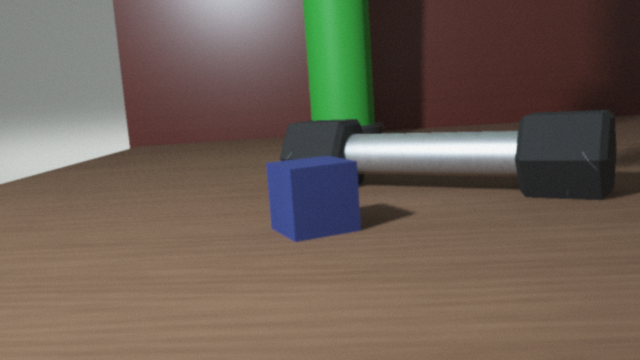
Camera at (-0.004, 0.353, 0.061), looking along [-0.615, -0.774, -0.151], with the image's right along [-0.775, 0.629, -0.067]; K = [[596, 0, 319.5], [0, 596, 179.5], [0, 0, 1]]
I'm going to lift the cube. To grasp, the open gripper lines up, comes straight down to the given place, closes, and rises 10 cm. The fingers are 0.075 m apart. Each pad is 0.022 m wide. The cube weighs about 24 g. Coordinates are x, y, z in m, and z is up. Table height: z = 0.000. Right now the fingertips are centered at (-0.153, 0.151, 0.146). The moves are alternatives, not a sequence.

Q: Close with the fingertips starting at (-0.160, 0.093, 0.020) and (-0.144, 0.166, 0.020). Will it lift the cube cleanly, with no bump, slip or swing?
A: Yes

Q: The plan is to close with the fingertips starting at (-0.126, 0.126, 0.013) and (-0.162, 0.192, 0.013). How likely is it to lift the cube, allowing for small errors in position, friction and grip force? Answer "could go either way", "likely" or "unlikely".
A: unlikely

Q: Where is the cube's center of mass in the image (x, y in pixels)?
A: (312, 196)
